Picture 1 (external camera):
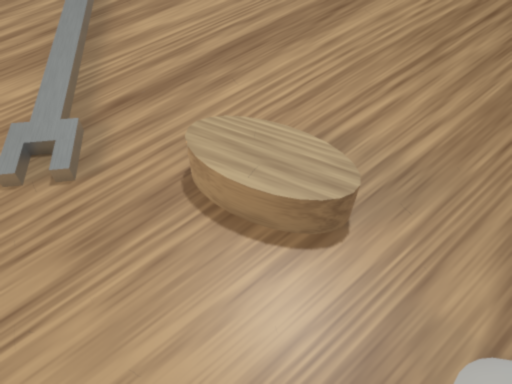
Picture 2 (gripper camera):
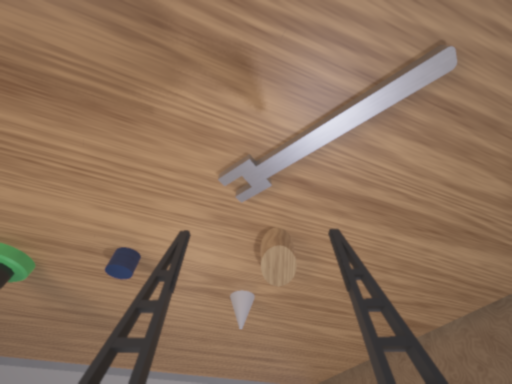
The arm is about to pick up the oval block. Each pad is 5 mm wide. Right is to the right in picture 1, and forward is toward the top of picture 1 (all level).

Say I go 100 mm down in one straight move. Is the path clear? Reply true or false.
true
